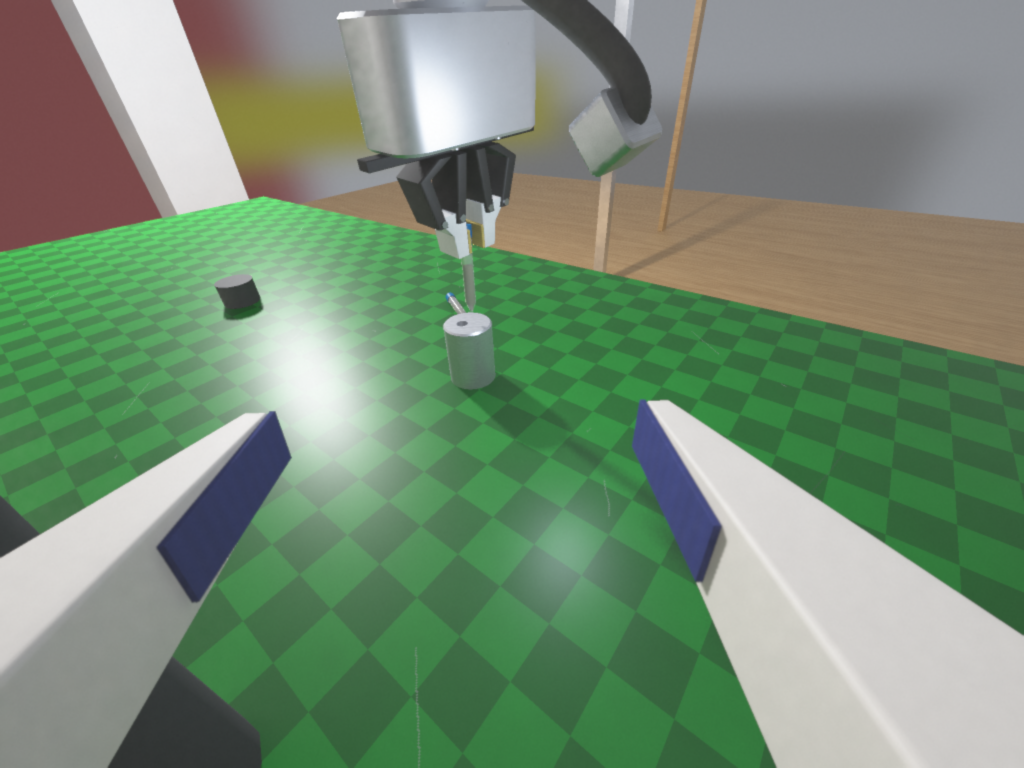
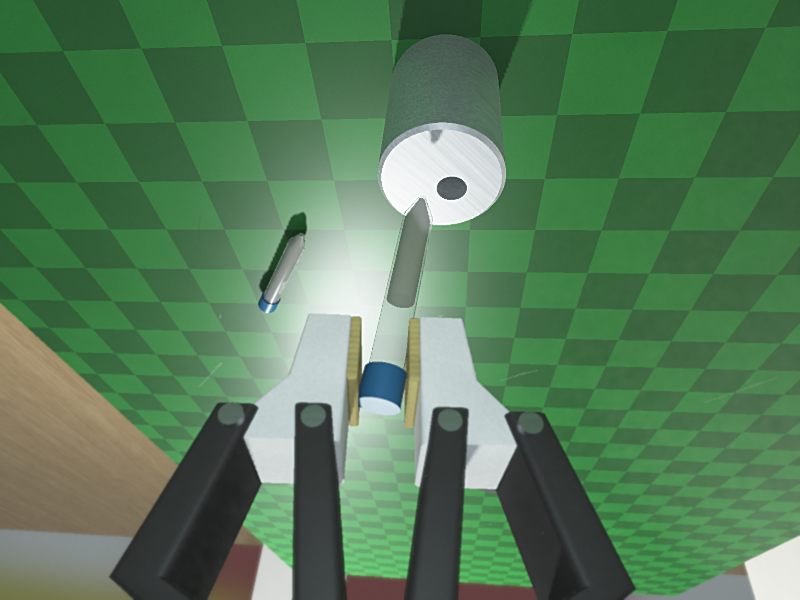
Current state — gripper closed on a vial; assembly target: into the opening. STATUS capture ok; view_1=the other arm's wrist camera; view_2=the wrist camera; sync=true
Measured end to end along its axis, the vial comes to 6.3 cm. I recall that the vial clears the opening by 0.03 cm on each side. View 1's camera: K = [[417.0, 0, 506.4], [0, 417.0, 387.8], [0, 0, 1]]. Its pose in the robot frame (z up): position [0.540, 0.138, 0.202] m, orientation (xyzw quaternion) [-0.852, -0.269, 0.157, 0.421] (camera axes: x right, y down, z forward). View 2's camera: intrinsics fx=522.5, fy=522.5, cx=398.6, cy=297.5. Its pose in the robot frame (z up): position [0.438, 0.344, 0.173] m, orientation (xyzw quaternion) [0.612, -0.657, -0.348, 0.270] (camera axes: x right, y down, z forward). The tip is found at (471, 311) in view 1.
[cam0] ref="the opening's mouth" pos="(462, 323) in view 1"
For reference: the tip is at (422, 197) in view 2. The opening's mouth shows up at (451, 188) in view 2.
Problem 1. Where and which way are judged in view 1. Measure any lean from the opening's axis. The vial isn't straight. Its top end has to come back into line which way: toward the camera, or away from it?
toward
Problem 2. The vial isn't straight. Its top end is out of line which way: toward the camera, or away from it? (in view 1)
away
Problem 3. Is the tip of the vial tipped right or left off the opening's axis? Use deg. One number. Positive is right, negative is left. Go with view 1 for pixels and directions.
-1
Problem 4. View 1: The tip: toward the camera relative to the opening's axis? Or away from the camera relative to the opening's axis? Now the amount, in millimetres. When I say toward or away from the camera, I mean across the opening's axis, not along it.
3.4 mm away
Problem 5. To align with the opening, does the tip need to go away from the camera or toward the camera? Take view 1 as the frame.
Toward
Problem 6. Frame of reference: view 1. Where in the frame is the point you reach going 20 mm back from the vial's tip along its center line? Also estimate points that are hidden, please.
(469, 285)
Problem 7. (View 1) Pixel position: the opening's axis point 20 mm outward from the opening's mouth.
(459, 299)
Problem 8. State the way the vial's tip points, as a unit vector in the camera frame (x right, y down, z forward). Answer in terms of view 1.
[0.04, 0.88, 0.47]
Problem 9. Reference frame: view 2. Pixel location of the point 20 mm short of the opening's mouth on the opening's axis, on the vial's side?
(450, 236)
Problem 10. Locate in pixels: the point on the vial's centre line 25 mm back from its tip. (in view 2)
(407, 268)
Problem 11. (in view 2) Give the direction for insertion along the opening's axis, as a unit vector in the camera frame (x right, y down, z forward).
[0.07, -0.79, 0.61]
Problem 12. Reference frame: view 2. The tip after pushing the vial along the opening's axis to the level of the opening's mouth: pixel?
(423, 179)
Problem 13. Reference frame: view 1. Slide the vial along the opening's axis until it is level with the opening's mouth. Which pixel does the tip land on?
(472, 320)
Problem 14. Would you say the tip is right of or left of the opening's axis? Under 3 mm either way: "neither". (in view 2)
Left
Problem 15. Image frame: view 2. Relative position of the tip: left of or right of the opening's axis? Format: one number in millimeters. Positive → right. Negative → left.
-8.4
